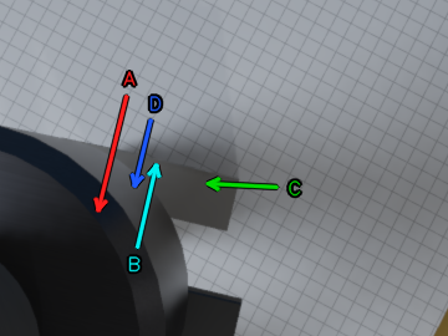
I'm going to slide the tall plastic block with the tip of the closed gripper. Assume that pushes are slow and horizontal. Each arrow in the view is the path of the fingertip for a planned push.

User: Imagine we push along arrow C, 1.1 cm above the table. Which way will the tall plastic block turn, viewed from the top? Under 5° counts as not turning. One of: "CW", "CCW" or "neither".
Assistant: neither
